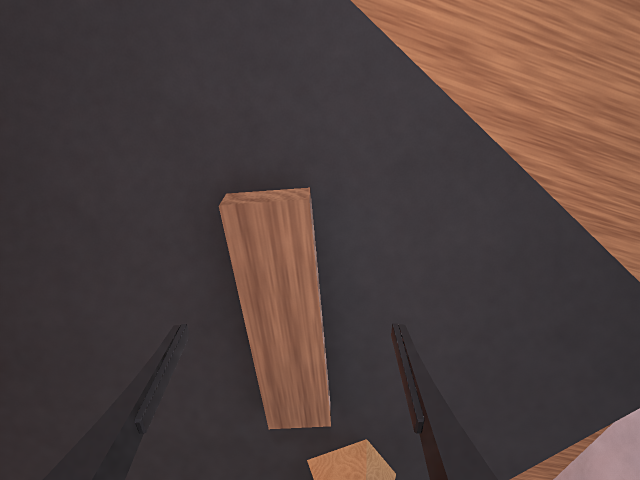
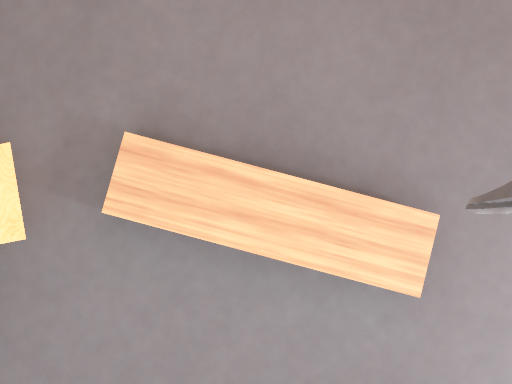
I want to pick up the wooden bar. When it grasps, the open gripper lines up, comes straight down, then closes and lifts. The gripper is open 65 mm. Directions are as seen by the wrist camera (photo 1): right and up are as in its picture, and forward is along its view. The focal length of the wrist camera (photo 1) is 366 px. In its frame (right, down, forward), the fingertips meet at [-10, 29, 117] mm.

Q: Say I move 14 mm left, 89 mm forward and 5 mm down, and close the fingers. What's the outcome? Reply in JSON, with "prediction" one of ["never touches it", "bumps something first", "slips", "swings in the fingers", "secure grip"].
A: {"prediction": "secure grip"}
